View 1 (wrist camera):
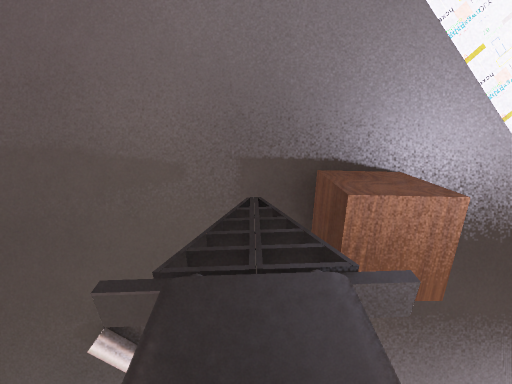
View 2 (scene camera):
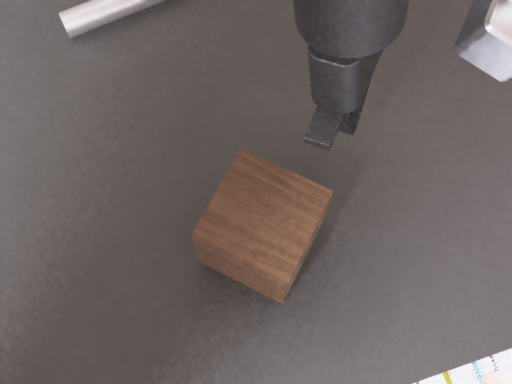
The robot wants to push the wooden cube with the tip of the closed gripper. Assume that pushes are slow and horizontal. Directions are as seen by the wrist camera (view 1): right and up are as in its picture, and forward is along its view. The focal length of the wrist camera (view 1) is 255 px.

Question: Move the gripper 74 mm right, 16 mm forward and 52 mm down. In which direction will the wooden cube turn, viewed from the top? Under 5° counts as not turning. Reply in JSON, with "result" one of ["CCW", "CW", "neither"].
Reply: {"result": "CCW"}

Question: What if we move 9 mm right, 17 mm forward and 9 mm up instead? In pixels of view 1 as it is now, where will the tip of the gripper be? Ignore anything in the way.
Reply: [269, 187]

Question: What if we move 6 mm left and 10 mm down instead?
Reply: [242, 223]

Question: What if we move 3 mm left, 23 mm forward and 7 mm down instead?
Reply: [250, 214]

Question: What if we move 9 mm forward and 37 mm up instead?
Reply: [254, 138]

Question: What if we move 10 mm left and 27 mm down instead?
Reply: [236, 255]

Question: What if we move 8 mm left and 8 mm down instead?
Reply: [238, 220]

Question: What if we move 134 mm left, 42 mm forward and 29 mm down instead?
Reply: [61, 243]
